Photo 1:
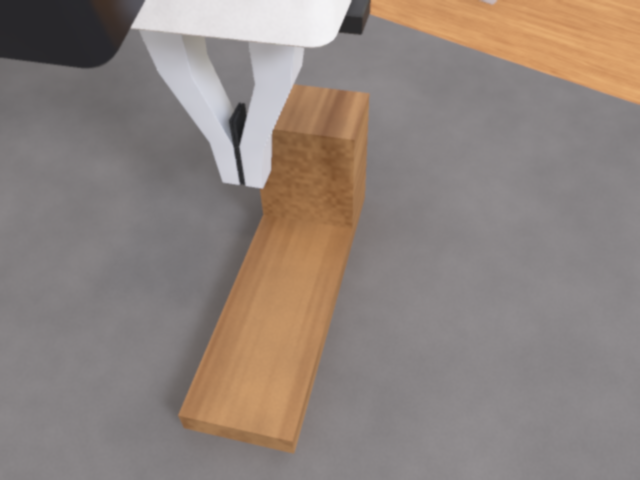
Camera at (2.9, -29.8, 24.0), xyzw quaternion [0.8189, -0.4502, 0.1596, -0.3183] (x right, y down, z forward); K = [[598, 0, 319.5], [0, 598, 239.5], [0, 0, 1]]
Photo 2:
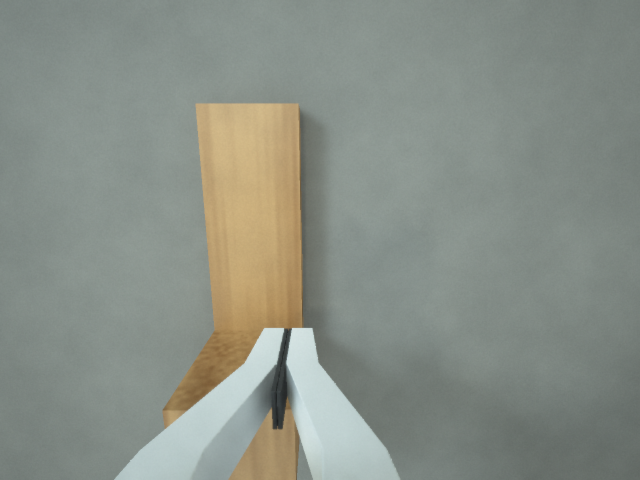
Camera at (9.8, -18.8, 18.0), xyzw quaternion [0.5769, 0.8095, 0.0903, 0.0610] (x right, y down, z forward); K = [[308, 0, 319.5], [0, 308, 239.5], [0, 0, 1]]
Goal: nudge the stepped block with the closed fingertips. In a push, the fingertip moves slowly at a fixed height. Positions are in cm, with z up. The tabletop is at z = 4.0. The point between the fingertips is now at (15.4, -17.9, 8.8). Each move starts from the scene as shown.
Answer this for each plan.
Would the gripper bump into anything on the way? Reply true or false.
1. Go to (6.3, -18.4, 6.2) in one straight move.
false
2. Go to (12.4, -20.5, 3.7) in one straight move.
true
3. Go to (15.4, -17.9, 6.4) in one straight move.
false
